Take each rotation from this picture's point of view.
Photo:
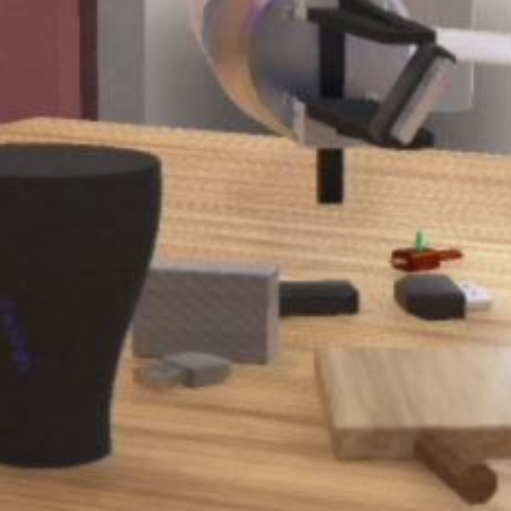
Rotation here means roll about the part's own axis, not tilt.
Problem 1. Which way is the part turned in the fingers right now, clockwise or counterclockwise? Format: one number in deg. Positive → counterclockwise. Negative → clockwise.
-32

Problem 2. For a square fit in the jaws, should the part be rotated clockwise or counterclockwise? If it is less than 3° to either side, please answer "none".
counterclockwise
